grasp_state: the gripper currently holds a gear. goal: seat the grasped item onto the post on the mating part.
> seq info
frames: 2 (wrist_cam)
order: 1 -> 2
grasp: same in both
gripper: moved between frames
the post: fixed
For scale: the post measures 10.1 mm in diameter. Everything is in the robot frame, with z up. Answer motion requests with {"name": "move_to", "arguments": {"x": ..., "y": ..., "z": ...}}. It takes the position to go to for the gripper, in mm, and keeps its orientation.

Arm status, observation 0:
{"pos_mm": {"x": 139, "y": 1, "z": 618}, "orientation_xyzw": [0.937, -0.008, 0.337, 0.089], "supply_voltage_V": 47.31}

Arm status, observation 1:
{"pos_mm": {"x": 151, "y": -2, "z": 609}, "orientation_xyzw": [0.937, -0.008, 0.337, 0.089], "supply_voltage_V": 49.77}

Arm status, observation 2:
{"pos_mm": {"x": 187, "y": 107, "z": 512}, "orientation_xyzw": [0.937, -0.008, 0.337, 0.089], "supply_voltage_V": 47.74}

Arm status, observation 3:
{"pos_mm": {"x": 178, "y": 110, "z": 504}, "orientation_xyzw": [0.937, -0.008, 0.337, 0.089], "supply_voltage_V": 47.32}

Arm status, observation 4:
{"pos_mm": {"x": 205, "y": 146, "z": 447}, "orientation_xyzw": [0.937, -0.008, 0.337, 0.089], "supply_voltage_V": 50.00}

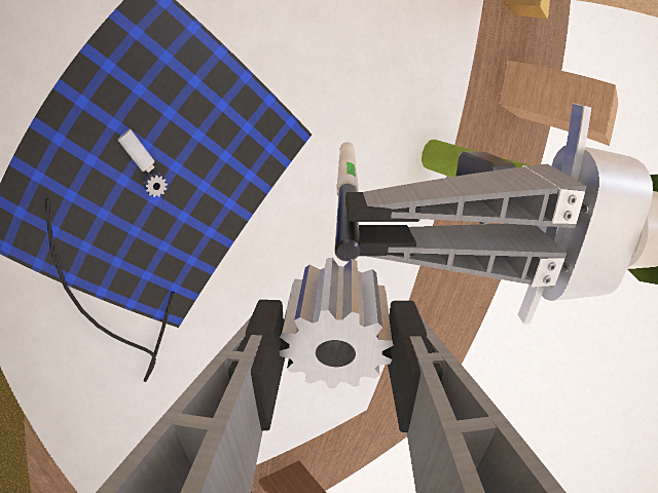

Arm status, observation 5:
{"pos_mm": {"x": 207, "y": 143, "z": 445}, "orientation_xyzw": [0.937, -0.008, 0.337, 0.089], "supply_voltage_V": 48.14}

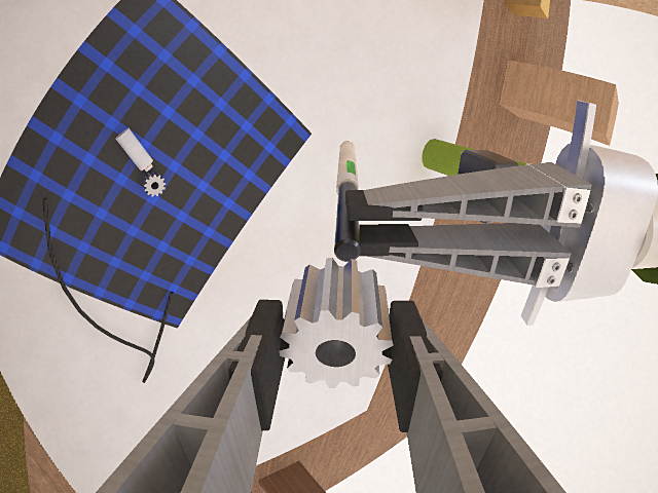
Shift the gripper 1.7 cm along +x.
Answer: {"name": "move_to", "arguments": {"x": 224, "y": 143, "z": 445}}
